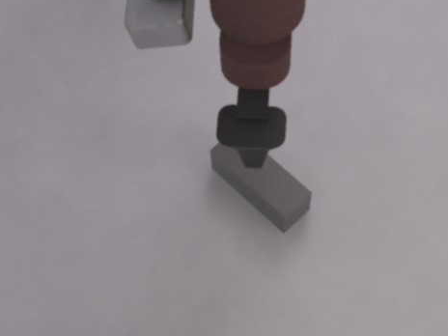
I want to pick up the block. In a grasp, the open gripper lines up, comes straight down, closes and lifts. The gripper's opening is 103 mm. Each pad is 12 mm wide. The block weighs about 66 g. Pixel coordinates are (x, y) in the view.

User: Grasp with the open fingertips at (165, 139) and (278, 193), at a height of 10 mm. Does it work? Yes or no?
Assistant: No
